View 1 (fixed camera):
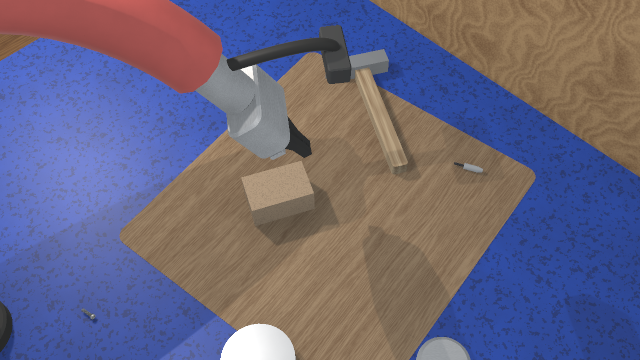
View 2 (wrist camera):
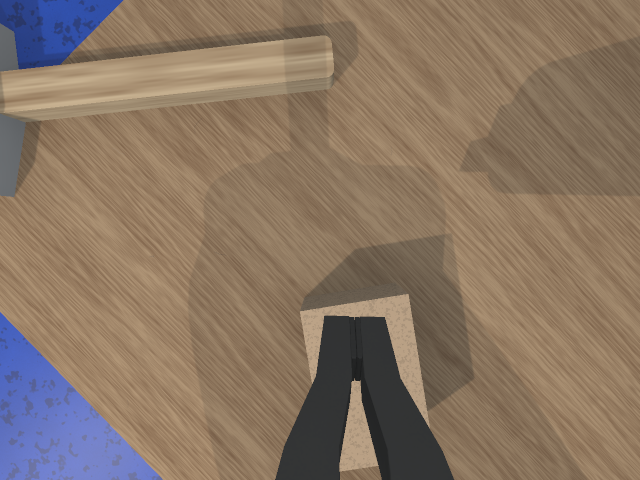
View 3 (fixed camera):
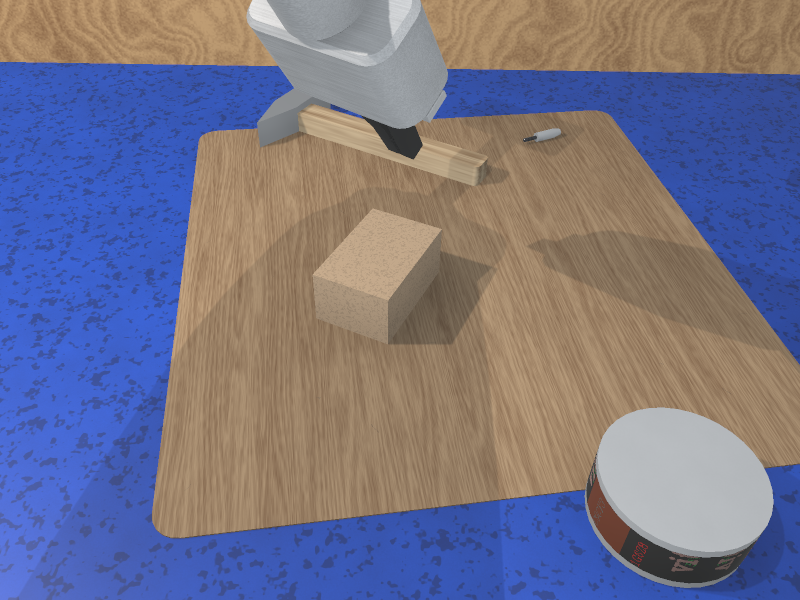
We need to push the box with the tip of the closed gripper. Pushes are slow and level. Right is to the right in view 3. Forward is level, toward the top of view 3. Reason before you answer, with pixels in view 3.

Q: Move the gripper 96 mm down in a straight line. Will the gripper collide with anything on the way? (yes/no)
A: Path of the gripper's tip: (405, 147) to (402, 259)
Height above the table: 95 mm to -1 mm
After 54 mm, a finger hits the box at (397, 218).
Answer: yes
